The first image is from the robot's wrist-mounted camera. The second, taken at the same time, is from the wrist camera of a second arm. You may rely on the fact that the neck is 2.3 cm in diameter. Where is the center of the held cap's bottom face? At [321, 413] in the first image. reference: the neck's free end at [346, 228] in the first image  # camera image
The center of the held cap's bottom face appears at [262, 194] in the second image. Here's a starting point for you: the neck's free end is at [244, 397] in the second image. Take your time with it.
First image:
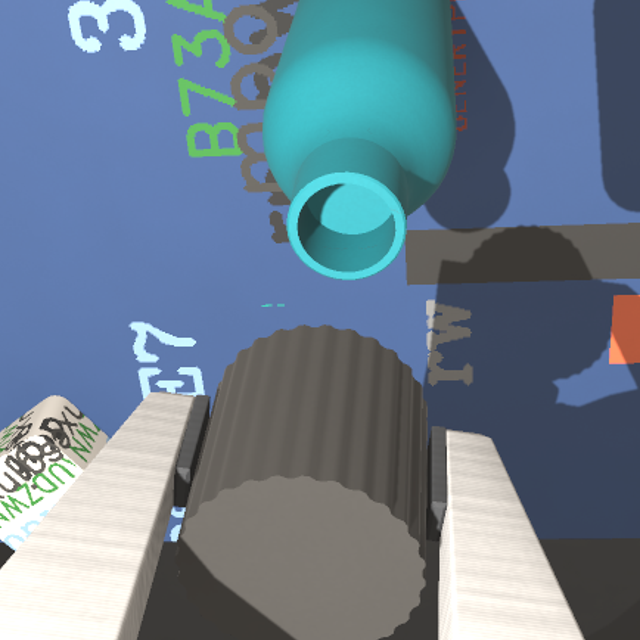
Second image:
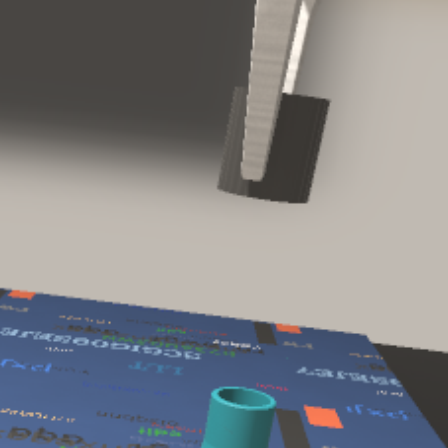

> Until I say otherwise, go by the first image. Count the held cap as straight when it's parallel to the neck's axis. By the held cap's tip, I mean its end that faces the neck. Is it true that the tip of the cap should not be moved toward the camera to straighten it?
Yes
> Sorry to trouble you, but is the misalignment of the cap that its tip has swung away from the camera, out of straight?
No
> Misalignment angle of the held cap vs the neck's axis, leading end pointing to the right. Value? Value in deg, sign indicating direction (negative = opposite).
0
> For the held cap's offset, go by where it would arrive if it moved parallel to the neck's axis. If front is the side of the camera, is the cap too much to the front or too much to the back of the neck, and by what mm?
Too much to the front, 5.8 mm.
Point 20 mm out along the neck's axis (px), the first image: [339, 279]
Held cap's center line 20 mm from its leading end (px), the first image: [307, 510]
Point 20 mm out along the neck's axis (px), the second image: [253, 342]
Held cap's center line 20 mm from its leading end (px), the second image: [275, 129]
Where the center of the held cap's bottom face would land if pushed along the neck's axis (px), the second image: [227, 394]
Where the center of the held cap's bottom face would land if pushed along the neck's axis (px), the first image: [349, 201]
